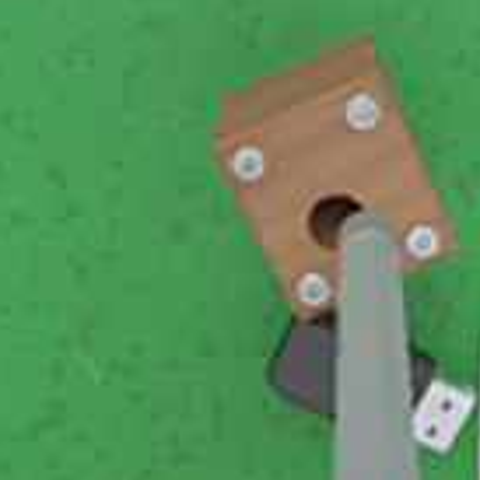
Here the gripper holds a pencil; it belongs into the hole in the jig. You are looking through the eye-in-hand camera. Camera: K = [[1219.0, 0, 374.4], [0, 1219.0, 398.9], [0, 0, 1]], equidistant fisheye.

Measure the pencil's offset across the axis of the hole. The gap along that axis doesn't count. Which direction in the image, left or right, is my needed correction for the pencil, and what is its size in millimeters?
Left, 4.7 mm
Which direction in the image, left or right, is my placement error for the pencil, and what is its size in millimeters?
Right, 4.7 mm
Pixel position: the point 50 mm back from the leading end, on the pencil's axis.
(372, 384)
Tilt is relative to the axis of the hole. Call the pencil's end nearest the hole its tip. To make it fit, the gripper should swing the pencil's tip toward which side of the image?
Left
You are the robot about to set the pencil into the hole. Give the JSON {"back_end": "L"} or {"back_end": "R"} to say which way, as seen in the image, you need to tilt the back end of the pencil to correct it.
{"back_end": "R"}
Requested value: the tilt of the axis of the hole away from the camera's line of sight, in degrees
18°
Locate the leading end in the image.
(367, 236)
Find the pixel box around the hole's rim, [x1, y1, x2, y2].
[307, 193, 368, 251]
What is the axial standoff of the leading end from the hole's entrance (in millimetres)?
29.5 mm
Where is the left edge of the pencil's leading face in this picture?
(344, 238)
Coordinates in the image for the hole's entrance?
(337, 222)
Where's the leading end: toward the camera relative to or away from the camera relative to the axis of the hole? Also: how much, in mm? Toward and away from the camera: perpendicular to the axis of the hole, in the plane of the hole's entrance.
Toward, 7.0 mm
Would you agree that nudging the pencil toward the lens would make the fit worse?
Yes
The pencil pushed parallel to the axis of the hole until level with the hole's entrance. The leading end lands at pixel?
(359, 182)
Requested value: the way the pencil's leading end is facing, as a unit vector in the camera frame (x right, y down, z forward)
[-0.02, -0.47, 0.88]
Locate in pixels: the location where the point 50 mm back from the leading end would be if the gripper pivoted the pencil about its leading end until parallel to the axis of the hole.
(388, 374)
